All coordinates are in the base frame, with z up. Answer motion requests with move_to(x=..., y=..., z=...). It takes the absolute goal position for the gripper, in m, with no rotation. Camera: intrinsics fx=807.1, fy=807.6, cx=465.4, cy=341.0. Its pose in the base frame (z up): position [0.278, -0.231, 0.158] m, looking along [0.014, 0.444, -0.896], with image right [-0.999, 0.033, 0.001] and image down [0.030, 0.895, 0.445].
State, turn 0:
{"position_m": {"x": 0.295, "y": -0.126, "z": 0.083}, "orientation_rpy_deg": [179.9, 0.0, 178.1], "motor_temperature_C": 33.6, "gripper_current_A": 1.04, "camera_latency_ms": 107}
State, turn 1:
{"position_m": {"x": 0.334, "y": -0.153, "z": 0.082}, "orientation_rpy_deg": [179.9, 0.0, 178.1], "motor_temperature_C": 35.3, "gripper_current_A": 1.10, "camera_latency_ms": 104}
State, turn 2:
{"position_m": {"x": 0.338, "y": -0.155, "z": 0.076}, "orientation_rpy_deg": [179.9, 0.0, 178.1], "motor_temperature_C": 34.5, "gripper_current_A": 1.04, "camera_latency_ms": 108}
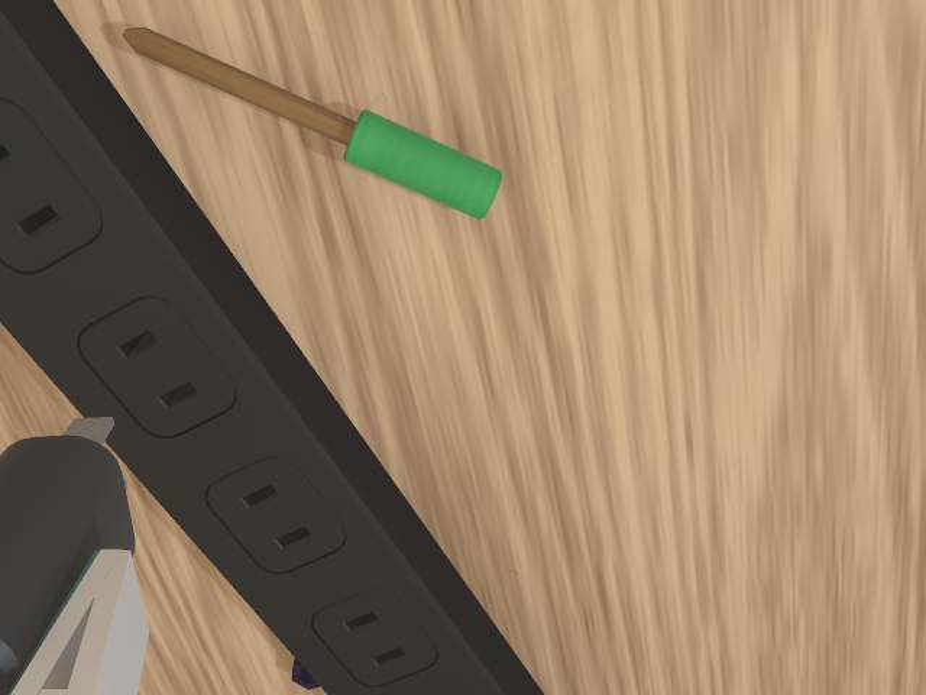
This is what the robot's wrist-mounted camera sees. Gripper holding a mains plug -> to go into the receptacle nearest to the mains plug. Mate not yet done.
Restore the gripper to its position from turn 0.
move_to(x=0.295, y=-0.126, z=0.083)
